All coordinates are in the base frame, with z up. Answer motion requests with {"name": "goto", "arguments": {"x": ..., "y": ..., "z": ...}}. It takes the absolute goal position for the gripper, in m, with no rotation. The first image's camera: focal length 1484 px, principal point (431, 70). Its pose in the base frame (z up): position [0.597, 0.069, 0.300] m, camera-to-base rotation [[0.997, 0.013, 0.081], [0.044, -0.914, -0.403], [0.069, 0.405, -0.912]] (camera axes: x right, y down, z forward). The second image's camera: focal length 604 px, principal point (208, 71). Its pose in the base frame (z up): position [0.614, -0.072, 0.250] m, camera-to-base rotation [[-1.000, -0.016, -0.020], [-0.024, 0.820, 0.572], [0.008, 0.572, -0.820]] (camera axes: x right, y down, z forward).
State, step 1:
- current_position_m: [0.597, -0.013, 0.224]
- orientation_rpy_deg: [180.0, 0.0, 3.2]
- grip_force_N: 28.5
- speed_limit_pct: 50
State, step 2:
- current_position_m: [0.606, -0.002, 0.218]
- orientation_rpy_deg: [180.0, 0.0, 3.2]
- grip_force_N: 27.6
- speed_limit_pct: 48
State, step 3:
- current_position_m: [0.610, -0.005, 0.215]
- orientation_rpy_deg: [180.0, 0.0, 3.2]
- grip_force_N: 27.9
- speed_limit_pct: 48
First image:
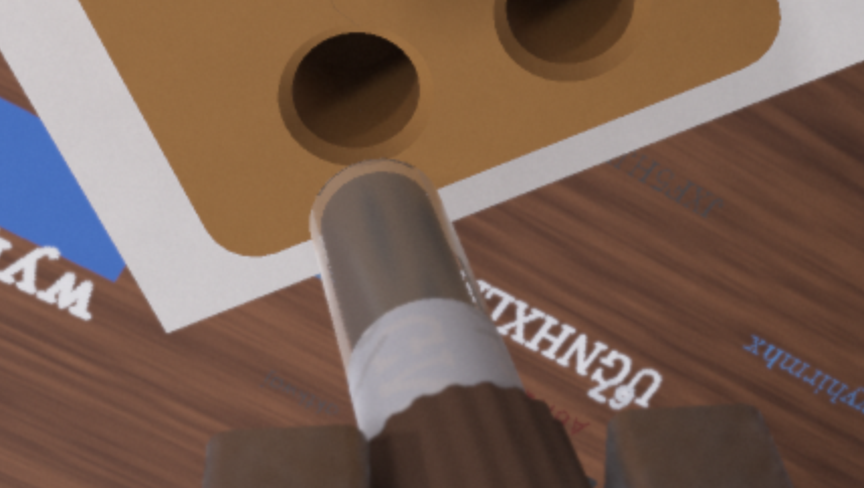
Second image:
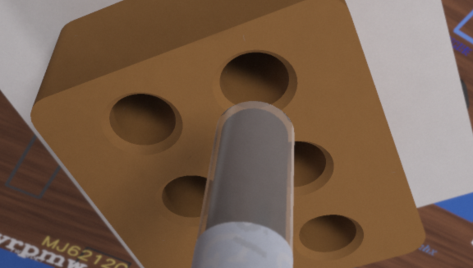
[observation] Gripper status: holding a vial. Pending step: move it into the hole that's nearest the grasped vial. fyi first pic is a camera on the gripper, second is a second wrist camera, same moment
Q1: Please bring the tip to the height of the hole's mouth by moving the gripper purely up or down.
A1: {"name": "goto", "arguments": {"x": 0.610, "y": -0.005, "z": 0.196}}
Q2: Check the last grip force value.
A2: 27.9 N
